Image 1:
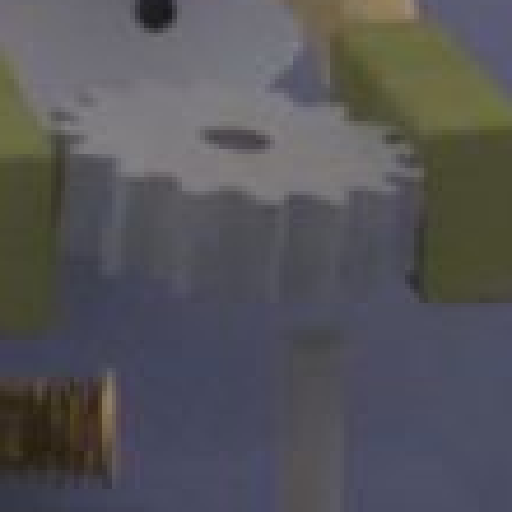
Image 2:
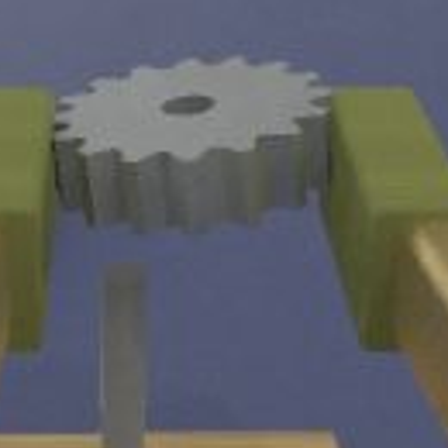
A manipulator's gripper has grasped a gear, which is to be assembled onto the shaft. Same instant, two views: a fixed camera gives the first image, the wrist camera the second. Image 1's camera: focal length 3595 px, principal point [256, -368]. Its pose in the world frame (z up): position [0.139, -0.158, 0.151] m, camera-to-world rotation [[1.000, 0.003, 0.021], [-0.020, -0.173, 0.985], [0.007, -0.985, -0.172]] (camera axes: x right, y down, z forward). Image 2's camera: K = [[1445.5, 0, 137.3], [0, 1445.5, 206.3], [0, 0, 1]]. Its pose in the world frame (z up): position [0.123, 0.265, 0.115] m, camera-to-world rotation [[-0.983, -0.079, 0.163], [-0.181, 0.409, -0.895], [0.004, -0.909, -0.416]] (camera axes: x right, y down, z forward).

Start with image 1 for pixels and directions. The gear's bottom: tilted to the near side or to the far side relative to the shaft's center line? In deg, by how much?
near side, 1 degree
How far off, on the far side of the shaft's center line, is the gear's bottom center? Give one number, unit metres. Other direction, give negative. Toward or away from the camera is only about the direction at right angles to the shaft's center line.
-0.005
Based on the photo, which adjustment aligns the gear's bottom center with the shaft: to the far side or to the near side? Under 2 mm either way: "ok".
far side
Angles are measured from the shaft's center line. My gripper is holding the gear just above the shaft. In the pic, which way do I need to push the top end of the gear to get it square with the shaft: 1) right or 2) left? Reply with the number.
2
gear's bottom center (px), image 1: [224, 236]
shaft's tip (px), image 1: [311, 339]
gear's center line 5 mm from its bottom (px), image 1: [232, 177]
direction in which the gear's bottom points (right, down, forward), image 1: [-0.12, 0.98, 0.16]
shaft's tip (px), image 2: [123, 273]
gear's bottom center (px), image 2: [195, 175]
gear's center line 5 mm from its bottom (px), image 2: [191, 133]
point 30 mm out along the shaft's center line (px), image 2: [123, 11]
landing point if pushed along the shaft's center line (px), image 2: [193, 261]
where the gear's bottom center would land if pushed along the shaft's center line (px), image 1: [224, 359]
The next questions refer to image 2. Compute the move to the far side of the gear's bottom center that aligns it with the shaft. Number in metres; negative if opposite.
-0.003
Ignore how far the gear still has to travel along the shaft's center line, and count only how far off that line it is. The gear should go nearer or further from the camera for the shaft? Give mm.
Nearer, 3 mm.
